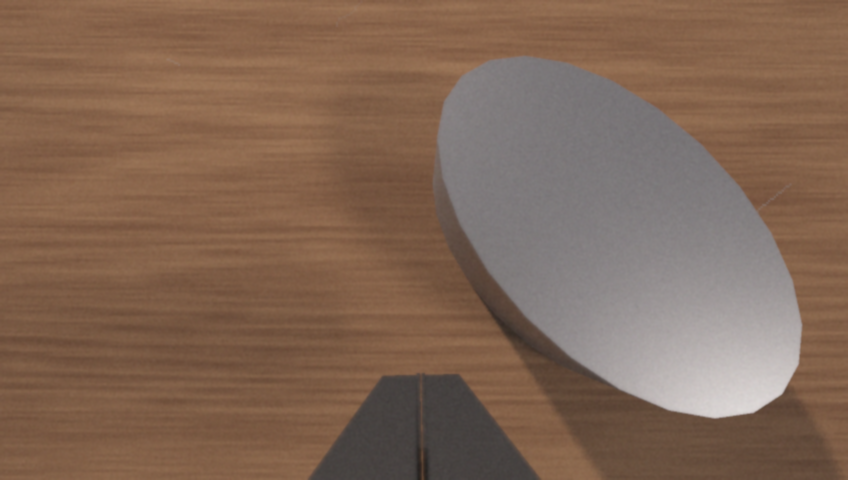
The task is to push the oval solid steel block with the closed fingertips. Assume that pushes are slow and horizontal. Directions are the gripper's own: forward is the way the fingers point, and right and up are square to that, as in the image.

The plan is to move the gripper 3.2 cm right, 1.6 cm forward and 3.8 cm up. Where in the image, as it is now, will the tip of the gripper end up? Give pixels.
[577, 173]

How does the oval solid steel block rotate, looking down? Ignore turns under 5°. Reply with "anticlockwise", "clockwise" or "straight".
clockwise

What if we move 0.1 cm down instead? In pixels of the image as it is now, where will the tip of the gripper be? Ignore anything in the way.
[421, 396]

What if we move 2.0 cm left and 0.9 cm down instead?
[315, 433]

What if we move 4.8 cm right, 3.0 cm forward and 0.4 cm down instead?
[612, 334]
